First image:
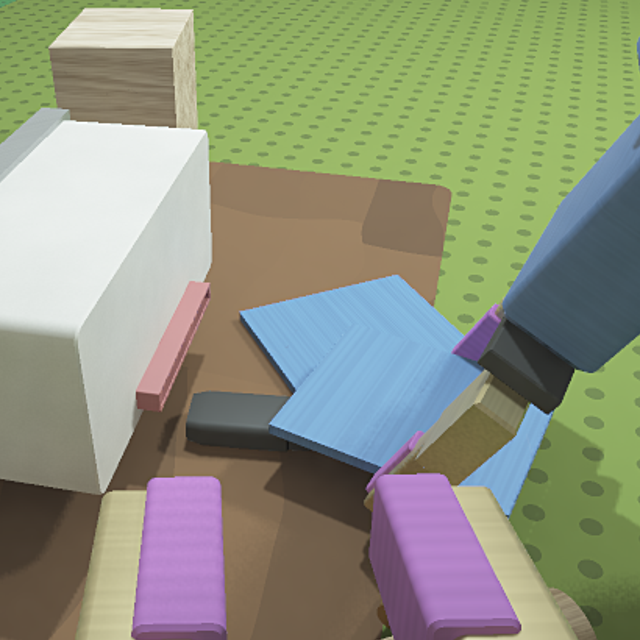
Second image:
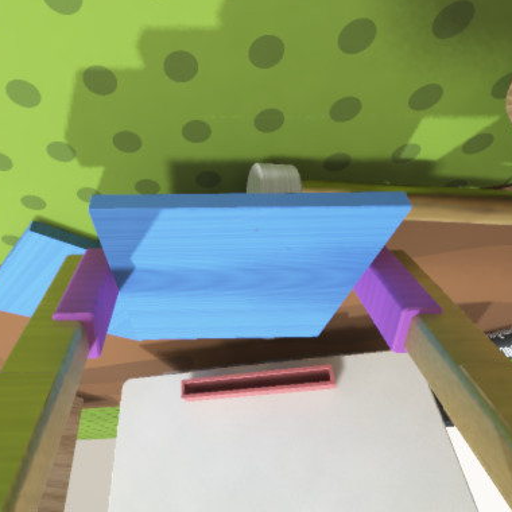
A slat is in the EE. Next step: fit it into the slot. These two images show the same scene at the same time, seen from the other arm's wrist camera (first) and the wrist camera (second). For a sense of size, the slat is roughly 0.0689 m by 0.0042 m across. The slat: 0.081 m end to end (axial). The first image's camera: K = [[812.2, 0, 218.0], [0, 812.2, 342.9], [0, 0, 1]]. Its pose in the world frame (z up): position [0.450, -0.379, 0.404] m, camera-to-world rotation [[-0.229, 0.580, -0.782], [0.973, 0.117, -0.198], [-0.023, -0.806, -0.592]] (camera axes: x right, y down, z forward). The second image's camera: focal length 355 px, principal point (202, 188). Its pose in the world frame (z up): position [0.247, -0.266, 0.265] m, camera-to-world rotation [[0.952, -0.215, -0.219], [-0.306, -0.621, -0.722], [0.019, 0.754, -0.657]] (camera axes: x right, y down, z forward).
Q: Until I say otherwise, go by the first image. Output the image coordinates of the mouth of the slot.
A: (187, 342)
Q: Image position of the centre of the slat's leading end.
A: (313, 373)
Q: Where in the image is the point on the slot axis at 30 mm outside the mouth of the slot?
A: (265, 351)
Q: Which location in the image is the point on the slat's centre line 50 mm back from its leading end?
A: (444, 418)
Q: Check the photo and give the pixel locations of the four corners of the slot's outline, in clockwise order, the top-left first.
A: (209, 288), (209, 297), (161, 406), (160, 395)
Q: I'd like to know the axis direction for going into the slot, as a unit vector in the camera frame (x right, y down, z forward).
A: [-0.97, -0.12, 0.20]
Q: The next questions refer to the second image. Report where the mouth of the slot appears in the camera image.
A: (253, 381)
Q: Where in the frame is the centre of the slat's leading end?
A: (227, 332)
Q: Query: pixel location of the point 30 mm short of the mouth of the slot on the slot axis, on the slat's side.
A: (238, 365)
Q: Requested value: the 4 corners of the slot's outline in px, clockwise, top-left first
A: (184, 383), (328, 368), (331, 380), (184, 394)
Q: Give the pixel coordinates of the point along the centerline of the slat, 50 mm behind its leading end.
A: (238, 269)
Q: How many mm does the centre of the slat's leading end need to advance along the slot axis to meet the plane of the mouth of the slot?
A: 48 mm
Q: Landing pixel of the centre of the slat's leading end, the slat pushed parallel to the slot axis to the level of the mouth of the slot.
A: (252, 365)
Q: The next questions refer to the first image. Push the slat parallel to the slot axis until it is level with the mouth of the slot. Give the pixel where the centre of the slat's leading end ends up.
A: (187, 358)
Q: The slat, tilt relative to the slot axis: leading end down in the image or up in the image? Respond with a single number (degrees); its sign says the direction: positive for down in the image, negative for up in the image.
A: -11
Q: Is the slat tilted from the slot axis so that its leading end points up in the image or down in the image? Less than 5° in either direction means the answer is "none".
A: Up
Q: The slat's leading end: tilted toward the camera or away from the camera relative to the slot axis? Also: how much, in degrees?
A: Away, 15°
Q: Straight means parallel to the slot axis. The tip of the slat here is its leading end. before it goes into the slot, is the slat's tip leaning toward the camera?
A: no
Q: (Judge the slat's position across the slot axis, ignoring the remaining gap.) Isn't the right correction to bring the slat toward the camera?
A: Yes
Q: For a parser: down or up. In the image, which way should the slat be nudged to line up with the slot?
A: up
